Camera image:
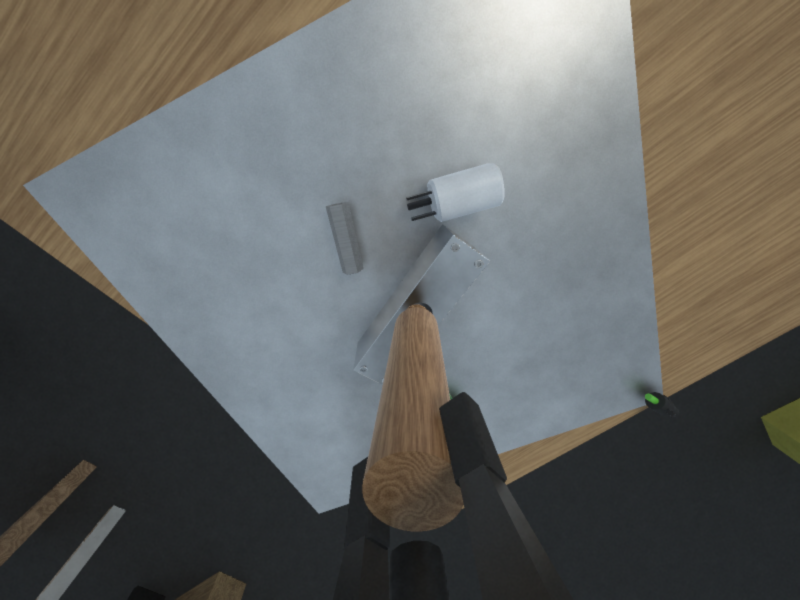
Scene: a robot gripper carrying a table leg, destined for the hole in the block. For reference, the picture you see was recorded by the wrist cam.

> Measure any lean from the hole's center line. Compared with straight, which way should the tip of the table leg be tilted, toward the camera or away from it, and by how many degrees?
Toward the camera, 9°

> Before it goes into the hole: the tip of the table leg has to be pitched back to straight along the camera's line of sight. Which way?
Toward the lens

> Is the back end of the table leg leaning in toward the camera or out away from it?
toward

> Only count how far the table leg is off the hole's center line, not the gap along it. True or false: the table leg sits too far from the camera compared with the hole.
False

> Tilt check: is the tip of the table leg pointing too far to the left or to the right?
right

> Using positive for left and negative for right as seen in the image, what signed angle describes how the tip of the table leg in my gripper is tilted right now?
-4°

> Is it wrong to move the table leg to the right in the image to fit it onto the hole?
No
